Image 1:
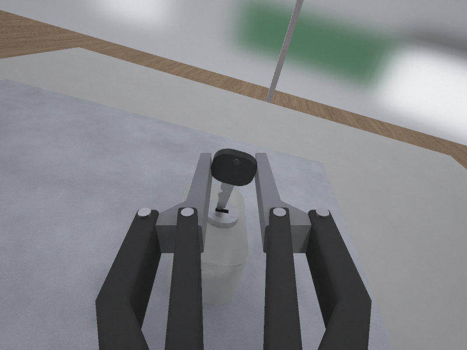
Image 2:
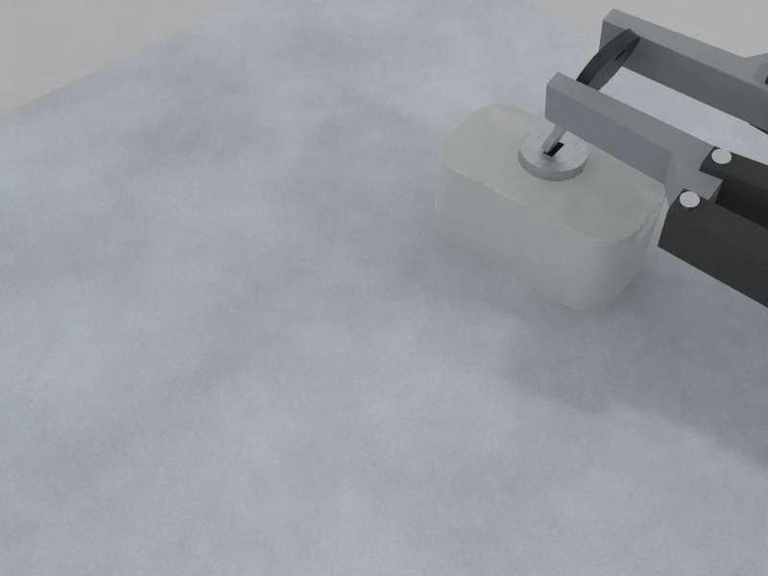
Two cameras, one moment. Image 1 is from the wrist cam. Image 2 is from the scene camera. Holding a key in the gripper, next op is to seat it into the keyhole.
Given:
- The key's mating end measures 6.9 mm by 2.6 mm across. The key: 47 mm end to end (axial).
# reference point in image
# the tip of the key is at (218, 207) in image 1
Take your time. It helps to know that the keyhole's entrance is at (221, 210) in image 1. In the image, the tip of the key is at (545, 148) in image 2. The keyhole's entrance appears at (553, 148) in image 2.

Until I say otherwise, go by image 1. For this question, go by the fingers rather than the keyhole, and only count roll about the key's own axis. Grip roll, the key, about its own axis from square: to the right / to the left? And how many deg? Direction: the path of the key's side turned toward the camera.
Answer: Left, 8°

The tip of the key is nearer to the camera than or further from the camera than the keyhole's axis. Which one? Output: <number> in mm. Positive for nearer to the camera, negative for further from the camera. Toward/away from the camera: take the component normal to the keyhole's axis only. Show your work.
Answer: Image 1: bottom at (218, 207), keyhole at (221, 210)
Image 2: bottom at (545, 148), keyhole at (553, 148)
Let g be the gap along the axis, d the offset away from image 1's camera, and s the offset to the right in image 1
s ≈ -2.4 mm
In image 1 it looks 1.2 mm out along the axis: 0.79 g + 0.62 d + 0.01 s = 1.2
In image 2 it looks -2.4 mm across the axis (right is positive): -0.84 d + 0.54 s = -2.4
Solving: g = 0.5 mm, d = 1.3 mm
Answer: -1.3

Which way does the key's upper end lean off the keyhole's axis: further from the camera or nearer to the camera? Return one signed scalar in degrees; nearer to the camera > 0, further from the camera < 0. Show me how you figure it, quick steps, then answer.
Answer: If it were straight, the key would be seen about 52° from end-on
It's seen about 34° from end-on
Its upper end leans 52 - 34 = 18° nearer to the camera, so its bottom points further from the camera
Answer: 18

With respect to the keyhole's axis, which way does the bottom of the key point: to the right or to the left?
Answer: Left

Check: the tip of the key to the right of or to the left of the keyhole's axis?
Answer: Left

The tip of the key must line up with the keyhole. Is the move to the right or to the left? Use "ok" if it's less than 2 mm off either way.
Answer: Right

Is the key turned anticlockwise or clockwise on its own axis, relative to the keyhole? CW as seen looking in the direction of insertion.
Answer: Clockwise

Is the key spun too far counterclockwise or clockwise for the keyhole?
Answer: Clockwise

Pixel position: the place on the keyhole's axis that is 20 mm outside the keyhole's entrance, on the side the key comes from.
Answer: (229, 182)

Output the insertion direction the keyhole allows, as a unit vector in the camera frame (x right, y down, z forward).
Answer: [-0.24, 0.83, 0.51]

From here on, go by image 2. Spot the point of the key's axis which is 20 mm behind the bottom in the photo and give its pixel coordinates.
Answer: (575, 107)

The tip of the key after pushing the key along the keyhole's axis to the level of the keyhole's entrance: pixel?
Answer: (545, 150)

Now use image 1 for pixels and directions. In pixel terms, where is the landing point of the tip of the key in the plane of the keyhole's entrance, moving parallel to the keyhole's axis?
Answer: (218, 208)

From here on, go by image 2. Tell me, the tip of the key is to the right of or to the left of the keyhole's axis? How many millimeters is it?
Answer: Left, 2.4 mm

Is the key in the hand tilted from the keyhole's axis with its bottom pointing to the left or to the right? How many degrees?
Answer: Left, 18°

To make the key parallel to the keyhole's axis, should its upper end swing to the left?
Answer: Yes
